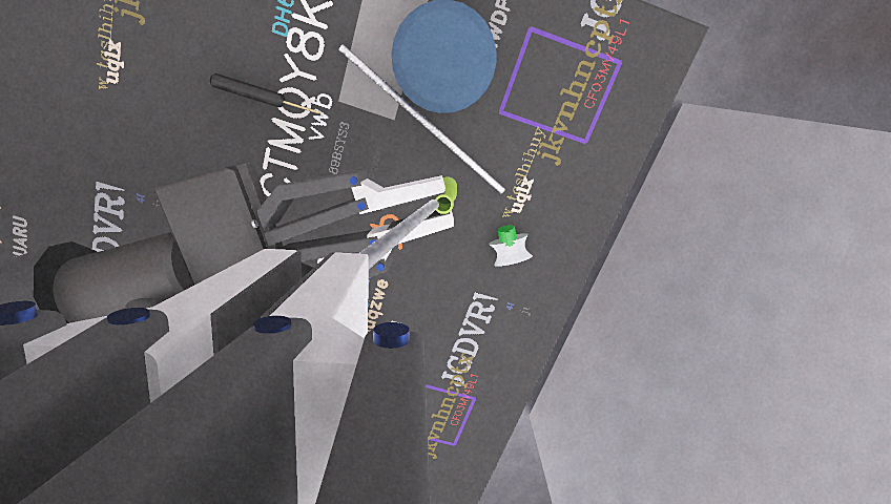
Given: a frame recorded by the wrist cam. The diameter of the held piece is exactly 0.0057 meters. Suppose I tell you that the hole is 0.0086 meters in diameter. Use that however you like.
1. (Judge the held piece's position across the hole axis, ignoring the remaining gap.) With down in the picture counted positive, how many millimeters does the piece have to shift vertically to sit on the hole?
1.6 mm

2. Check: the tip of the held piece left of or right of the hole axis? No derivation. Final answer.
left

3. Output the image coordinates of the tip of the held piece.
[433, 204]

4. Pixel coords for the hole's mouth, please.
[443, 204]

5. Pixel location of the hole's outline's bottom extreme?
[443, 211]

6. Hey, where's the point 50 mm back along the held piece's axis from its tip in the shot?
[414, 220]

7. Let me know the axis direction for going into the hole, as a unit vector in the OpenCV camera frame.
[0.03, -0.25, 0.97]

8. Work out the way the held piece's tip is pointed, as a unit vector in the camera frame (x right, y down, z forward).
[0.15, -0.24, 0.96]

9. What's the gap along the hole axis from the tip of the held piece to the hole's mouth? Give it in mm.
Unclear from nearly end-on: roughly 8 to 36 mm. A side view would settle it.

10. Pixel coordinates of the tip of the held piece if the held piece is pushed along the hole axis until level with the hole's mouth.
[434, 201]

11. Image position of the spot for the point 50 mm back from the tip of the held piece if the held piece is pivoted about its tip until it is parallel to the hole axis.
[427, 221]

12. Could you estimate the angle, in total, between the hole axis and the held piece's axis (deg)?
6.8 deg
